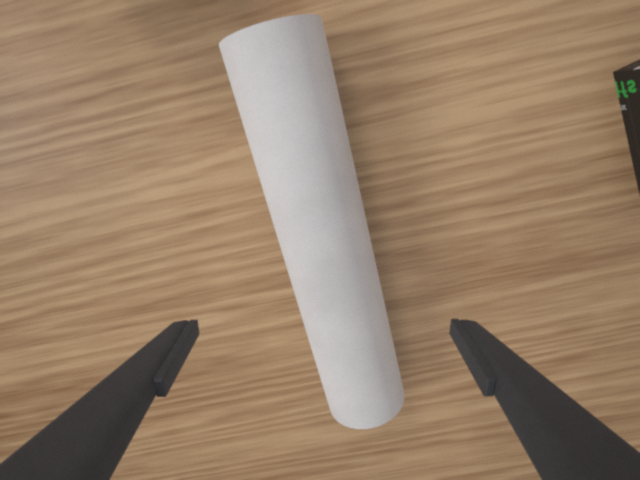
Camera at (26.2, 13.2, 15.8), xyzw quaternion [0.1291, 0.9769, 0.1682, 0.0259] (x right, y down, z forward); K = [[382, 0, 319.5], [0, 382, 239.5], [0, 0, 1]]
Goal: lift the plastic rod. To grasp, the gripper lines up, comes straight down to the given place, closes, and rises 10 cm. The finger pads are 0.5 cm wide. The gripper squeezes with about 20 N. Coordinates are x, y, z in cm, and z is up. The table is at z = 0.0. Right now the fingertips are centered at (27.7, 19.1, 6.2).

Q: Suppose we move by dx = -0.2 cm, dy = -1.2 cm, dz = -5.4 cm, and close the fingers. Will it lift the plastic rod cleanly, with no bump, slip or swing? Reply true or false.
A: true

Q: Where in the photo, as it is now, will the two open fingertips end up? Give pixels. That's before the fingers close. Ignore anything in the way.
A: (233, 228) and (409, 227)

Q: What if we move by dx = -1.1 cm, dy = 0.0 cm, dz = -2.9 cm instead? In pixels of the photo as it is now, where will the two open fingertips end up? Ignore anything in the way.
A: (252, 275) and (455, 275)

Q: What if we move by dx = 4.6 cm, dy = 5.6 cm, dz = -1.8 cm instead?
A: (155, 445) and (340, 445)
